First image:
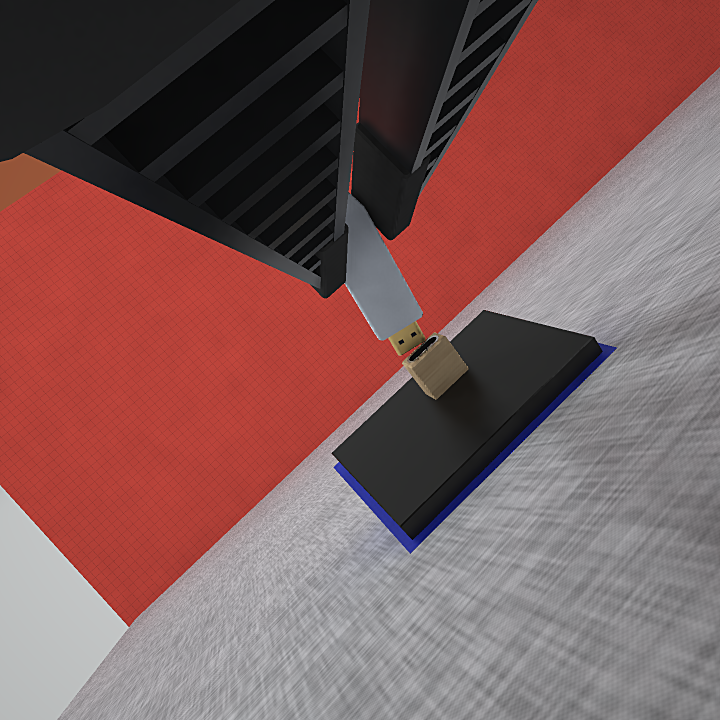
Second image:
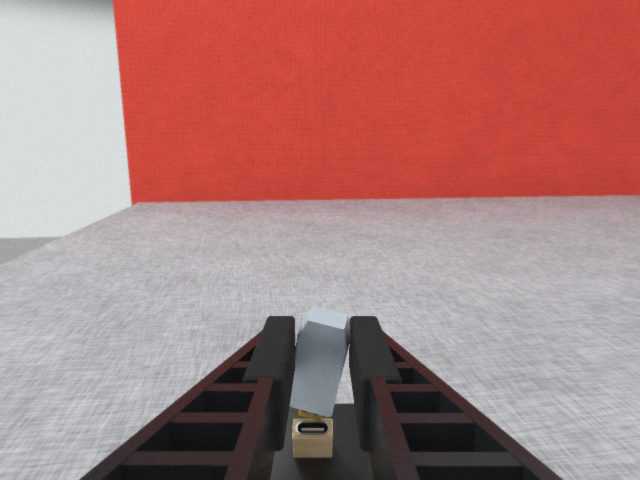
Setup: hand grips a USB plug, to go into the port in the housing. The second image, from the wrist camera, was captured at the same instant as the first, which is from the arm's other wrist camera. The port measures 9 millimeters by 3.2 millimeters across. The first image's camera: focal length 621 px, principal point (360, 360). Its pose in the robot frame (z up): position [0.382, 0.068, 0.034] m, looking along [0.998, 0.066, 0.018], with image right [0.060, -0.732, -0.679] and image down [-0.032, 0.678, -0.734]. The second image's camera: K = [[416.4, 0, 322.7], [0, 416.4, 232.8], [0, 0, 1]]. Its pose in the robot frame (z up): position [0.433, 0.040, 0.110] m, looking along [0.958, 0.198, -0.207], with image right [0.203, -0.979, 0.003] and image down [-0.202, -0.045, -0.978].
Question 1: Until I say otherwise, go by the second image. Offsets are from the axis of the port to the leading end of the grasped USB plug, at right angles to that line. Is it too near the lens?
No

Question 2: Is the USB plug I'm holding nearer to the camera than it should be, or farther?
It's farther than it should be.

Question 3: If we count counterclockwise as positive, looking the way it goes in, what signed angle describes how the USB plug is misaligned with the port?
-12°

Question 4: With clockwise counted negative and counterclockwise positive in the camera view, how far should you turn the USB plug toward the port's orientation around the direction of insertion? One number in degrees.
+12°

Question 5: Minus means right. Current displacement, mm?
0.8 mm

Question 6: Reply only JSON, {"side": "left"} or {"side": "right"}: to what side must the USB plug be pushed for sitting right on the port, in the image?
{"side": "right"}

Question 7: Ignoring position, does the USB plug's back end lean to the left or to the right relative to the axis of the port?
Right

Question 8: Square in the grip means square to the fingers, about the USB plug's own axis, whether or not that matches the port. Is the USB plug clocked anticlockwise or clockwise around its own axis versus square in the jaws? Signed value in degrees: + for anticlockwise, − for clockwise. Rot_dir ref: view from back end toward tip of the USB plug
-12
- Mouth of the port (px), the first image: (422, 349)
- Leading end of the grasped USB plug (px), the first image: (412, 347)
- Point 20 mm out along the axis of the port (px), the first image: (377, 288)
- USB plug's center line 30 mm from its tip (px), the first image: (354, 247)
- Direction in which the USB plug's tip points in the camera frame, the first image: [0.49, 0.78, 0.38]
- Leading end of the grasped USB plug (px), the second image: (309, 414)
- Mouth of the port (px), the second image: (312, 427)
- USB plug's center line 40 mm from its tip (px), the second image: (326, 326)
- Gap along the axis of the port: 0.6 mm
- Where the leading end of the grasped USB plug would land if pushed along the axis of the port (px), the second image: (309, 415)
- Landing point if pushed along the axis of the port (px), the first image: (413, 348)

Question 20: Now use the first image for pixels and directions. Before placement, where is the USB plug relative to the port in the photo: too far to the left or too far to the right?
It's too far to the left.

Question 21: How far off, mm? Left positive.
1.9 mm

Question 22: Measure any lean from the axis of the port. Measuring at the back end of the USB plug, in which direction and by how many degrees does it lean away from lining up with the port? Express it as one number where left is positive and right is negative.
-7°
